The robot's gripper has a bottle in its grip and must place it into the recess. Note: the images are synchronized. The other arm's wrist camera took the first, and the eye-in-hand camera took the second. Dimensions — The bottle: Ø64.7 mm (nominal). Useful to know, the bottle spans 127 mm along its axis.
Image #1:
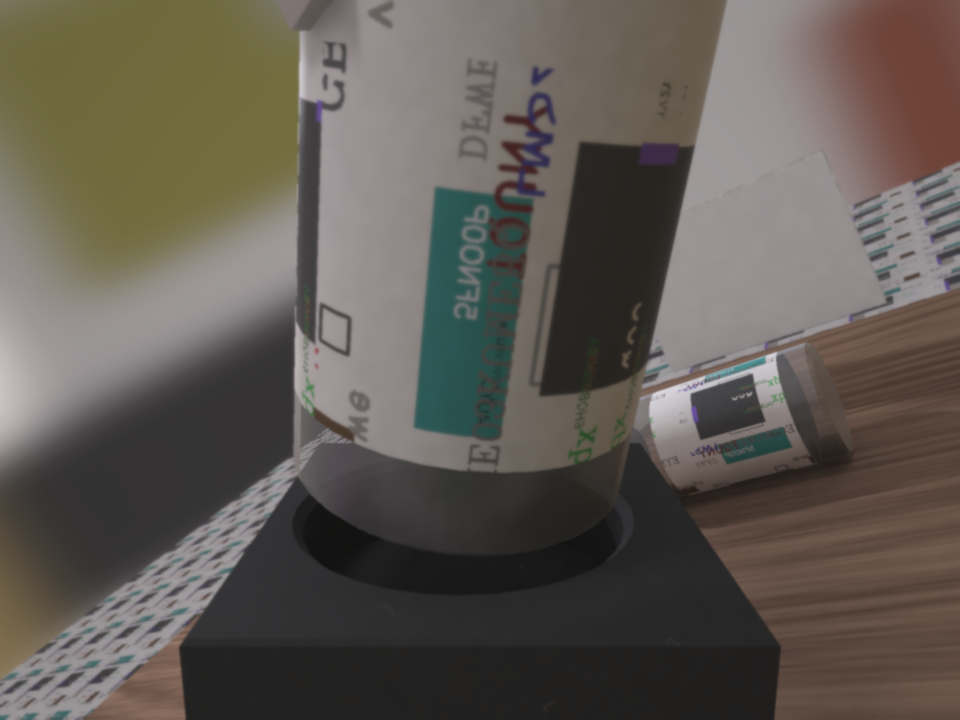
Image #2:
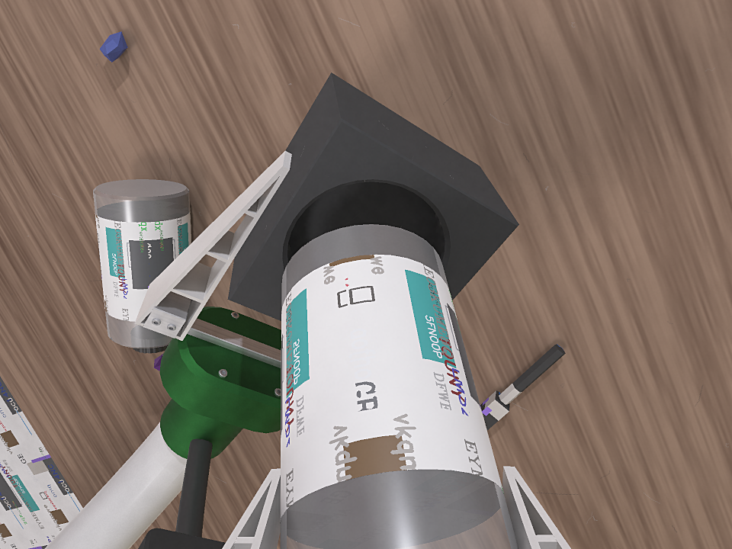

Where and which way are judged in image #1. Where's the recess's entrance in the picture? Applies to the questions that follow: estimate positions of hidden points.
(463, 507)
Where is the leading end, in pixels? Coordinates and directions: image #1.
(458, 460)
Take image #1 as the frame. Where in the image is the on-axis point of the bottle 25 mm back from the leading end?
(471, 345)
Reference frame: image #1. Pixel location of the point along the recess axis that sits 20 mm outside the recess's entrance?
(463, 416)
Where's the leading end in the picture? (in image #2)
(362, 280)
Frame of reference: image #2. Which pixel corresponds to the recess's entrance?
(367, 256)
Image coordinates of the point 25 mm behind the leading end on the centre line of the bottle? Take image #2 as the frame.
(369, 330)
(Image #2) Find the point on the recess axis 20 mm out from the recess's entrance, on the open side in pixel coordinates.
(373, 285)
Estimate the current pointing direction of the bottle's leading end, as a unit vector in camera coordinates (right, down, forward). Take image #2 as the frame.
[-0.10, -0.74, 0.67]
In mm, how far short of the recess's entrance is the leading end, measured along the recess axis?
12 mm
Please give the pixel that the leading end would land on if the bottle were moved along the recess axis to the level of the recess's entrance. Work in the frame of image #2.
(359, 263)
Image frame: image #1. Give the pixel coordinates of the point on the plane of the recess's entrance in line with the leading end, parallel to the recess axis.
(458, 516)
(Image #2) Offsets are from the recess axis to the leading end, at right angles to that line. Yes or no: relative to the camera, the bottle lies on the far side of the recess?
Yes
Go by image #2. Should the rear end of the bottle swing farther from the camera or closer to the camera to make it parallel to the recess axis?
Closer
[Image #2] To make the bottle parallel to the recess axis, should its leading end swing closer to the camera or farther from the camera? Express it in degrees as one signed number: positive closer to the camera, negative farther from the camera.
-12
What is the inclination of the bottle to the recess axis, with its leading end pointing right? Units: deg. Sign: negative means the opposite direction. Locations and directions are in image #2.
+2
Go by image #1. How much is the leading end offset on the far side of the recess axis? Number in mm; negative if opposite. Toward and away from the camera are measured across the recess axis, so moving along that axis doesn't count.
-4
